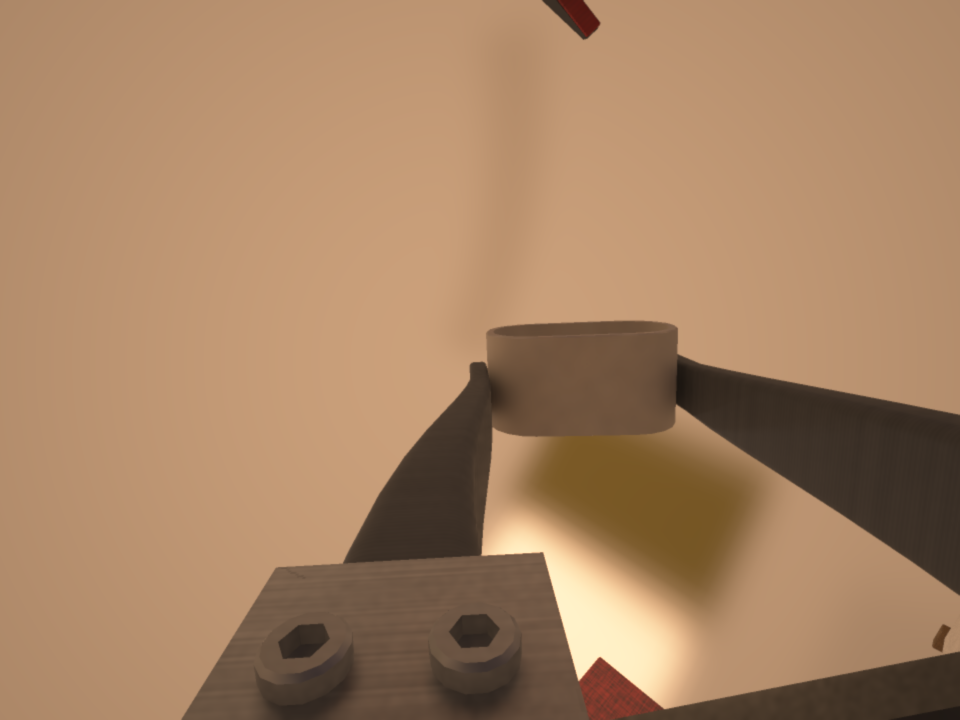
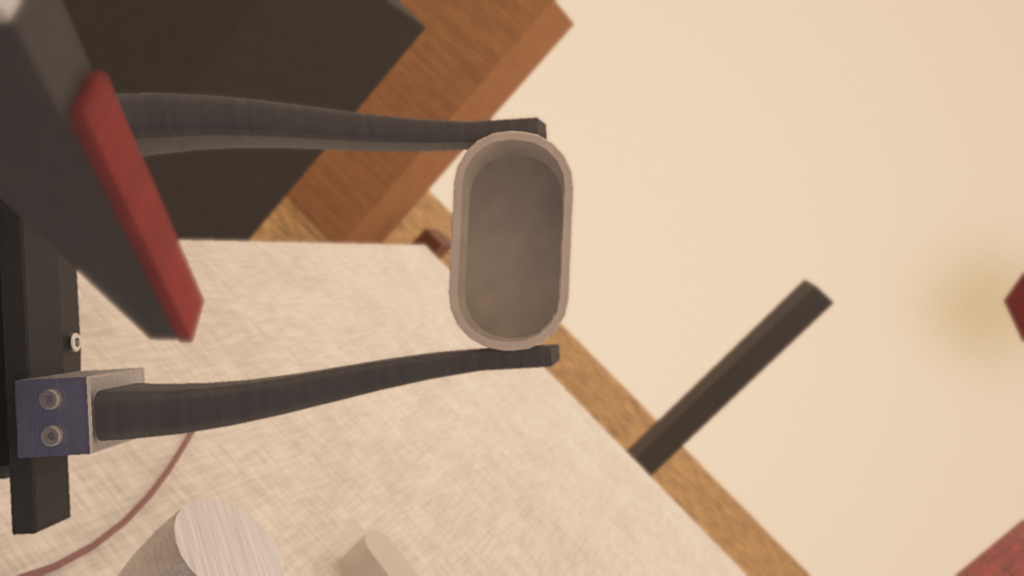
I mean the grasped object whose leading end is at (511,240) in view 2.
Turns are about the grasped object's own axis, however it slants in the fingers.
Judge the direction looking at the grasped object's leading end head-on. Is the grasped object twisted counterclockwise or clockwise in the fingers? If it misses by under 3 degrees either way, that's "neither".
Clockwise
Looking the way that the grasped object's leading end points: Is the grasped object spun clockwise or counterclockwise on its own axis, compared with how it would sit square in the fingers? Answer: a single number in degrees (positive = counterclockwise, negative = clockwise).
6
